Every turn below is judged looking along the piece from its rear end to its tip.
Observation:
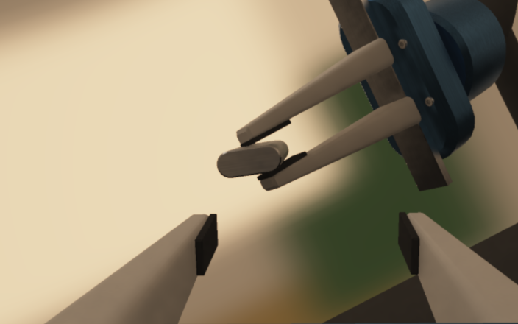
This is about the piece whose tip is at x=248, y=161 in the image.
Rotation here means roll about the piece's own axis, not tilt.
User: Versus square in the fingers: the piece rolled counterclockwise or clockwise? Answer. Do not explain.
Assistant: counterclockwise
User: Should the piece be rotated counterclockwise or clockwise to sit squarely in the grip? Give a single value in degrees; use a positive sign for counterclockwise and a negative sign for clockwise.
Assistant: -18
